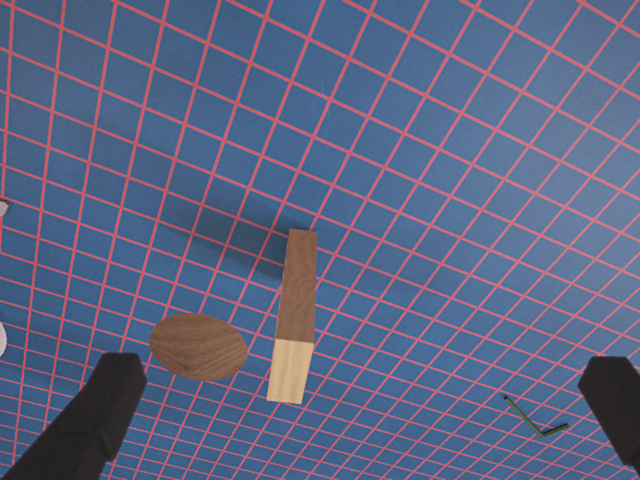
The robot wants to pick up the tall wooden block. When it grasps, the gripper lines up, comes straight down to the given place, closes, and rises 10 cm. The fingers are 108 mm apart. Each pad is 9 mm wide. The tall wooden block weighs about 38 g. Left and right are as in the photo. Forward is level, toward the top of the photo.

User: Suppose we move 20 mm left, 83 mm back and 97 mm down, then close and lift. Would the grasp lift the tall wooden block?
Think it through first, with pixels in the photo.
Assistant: Open fingertips: (202, 329) and (403, 331)
Their height above the table: 55 mm
Way in: clear.
The fingers overlap it by 36 mm from their tips.
Width at the pads: 18 mm
Once gripped, the pads press on it head-on.
Weight: about 38 g
Center of mass: (294, 306), 9 mm horizontally from the middle of where it's gripped
The pads can hold that.
Answer: Yes.
